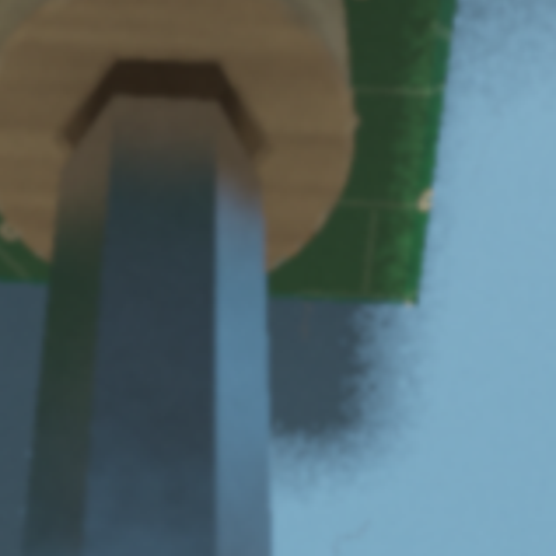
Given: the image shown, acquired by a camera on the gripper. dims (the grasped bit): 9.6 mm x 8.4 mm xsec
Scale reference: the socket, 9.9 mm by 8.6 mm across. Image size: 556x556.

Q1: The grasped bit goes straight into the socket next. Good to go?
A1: Yes. It's lined up and straight, so slide it straight in.
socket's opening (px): [163, 141]
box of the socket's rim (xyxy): [67, 61, 259, 219]
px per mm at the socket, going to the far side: 18.0
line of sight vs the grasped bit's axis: 29 degrees
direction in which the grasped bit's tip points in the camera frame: [0.09, -0.53, 0.85]

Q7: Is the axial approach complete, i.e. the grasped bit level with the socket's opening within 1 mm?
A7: no
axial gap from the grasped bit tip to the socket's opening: 2.8 mm
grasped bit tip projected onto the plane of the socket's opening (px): [161, 142]
